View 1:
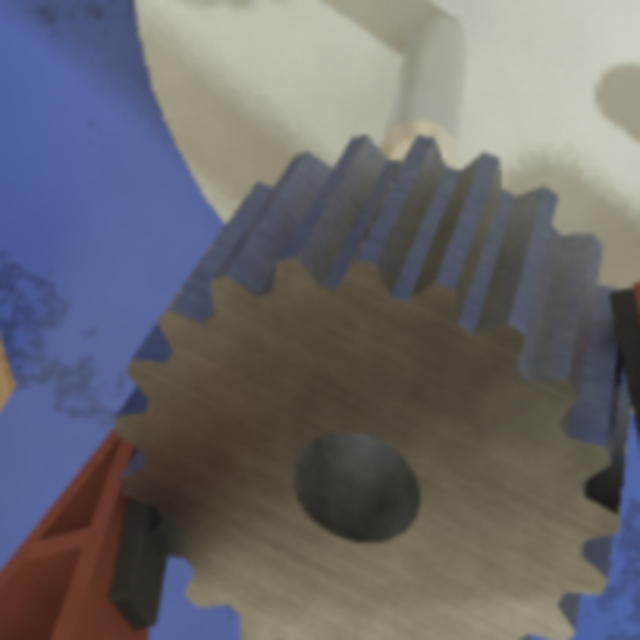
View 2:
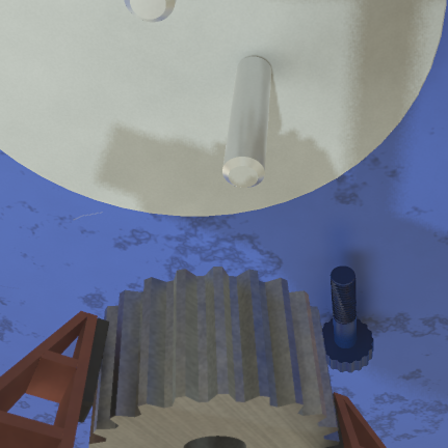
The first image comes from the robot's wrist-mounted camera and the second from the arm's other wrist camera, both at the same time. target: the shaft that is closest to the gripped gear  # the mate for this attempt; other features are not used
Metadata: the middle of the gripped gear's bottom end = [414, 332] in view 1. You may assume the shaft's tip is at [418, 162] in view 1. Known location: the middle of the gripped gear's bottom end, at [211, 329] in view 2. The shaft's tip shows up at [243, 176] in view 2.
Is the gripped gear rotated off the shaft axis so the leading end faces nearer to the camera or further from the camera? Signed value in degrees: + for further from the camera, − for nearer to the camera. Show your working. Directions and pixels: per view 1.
Leading end at [414, 332]
20 mm back along its center line: [365, 464]
If it were straight, that would be at [398, 459]
The difference has a component of 11.8 px further from the camera
At about 10.03 px/mm, that's 11.8 / 10.03 = 1.2 mm
Its back end leans asin(1.2 / 20) = 3° that way, so its leading end points nearer to the camera
Answer: -3
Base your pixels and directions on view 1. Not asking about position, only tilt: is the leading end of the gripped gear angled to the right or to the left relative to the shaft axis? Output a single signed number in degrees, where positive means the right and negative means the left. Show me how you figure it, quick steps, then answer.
Leading end at [414, 332]
20 mm back along its center line: [365, 464]
If it were straight, that would be at [398, 459]
The difference has a component of 32.5 px to the left
At about 11.76 px/mm, that's 32.5 / 11.76 = 2.8 mm
Its back end leans asin(2.8 / 20) = 8° that way, so its leading end points to the right
Answer: 8
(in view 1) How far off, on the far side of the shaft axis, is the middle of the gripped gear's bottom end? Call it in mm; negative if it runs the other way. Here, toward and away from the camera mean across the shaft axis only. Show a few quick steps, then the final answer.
View 1: leading end at [414, 332], shaft at [418, 162]
View 2: leading end at [211, 329], shaft at [243, 176]
Let g be the gap along the axis, d the offset away from view 1's camera, and s the offset to the right in view 1
s ≈ 2.3 mm
In view 1 it looks 16.6 mm out along the axis: 0.42 g + 0.91 d - 0.01 s = 16.6
In view 2 it looks 30.8 mm out along the axis: 0.69 g - 0.49 d - 0.54 s = 30.8
Solving: g = 44.7 mm, d = -2.4 mm
Answer: -2.4
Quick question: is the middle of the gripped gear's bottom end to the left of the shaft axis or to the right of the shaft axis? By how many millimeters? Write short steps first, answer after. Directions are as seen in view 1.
Leading end at [414, 332], shaft at [418, 162]
Gap along the axis ≈ 45.0 mm
Pushed straight on, it lands at [438, 149]
Its miss has a component of 17.8 px to the right
Scale that way ≈ 7.58 px/mm
Offset = 17.8 / 7.58 = 2.3 mm
Answer: 2.3 mm right
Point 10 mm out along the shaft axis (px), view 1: [413, 195]
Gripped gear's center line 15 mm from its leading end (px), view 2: [213, 402]
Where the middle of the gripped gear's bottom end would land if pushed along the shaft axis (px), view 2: [230, 175]
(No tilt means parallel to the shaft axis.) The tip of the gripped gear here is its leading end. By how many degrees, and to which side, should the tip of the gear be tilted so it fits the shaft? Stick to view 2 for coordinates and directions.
8° to the right
